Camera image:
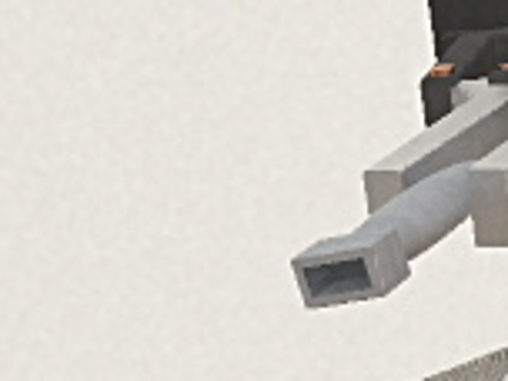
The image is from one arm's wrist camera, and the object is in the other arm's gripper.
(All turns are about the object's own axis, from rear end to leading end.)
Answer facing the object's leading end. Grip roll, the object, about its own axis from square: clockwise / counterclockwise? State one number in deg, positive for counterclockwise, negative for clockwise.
9
